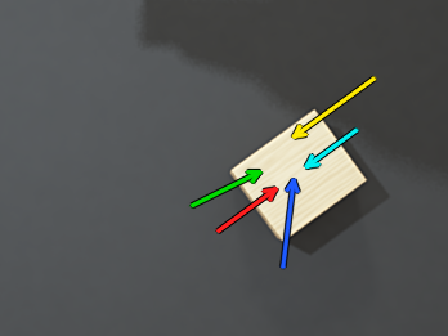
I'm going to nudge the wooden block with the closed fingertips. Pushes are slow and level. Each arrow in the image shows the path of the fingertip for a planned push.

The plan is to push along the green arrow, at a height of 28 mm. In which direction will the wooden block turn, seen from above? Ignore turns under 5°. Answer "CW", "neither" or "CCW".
CW
